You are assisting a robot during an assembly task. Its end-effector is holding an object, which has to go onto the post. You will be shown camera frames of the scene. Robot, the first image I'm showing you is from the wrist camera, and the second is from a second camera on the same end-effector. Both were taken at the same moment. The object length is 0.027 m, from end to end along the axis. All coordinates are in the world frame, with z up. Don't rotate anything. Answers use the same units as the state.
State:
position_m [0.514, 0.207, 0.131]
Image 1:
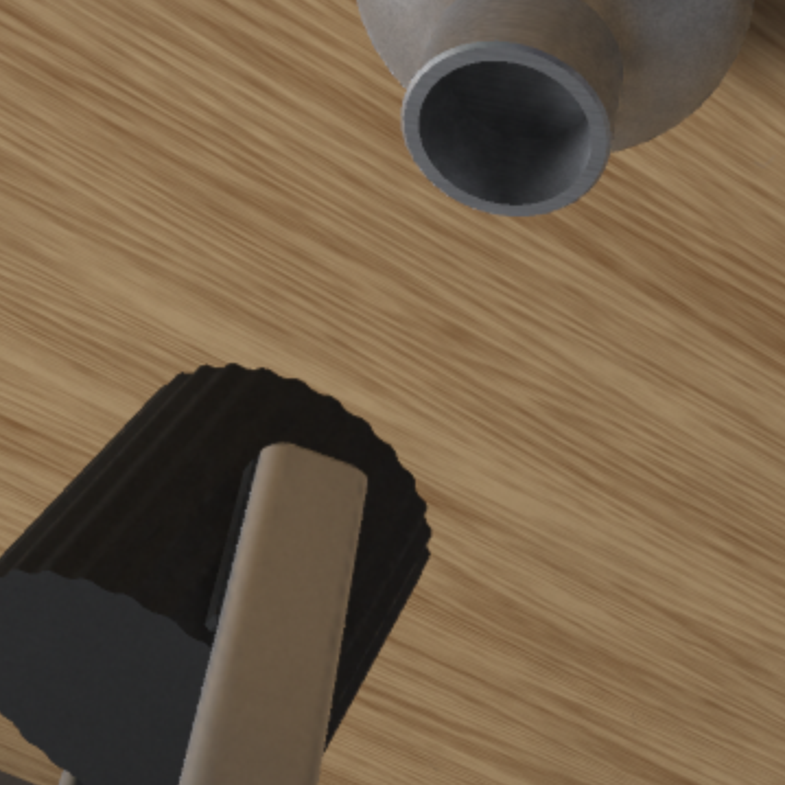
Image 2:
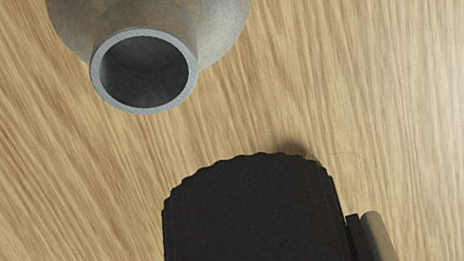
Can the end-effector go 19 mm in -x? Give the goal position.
[0.495, 0.207, 0.131]
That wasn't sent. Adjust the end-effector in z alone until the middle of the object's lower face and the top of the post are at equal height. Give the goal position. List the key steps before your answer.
Now at [0.514, 0.207, 0.131]
Move by [0.000, 0.000, -0.046]
x: 0.514 + 0.000 = 0.514
y: 0.207 + 0.000 = 0.207
z: 0.131 - 0.046 = 0.085
Answer: [0.514, 0.207, 0.085]
